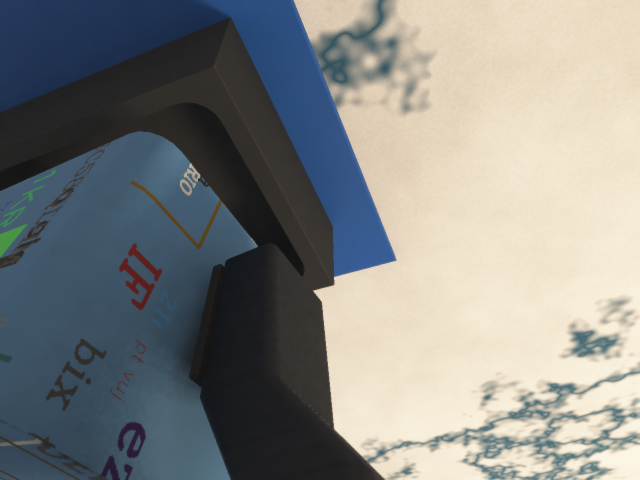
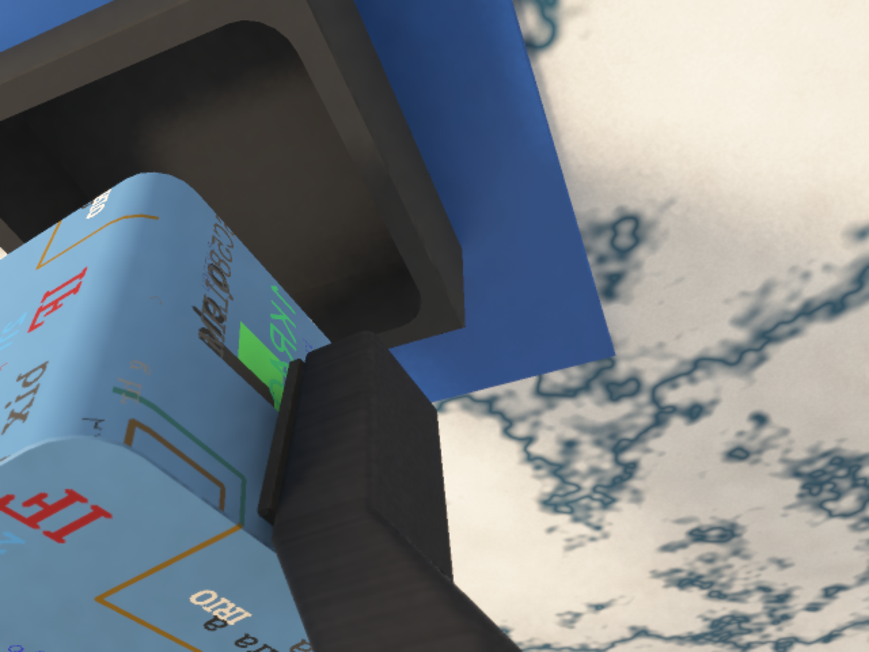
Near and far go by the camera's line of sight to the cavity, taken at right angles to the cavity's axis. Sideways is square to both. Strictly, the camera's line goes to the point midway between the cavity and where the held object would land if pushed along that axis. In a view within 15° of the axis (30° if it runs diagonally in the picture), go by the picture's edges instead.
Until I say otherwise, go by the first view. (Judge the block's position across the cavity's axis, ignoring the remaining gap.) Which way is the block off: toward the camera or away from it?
Toward the camera, 12.0 mm.

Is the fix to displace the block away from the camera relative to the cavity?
Yes

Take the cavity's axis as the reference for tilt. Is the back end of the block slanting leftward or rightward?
It slants leftward.

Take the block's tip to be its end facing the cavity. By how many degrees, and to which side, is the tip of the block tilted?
8° to the right

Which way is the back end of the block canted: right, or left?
It's canted left.

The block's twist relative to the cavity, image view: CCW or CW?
CCW

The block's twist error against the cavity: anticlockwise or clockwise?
The twist error is anticlockwise.

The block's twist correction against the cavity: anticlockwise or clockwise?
The twist correction is clockwise.

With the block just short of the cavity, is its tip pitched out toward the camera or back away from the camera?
Out toward the camera
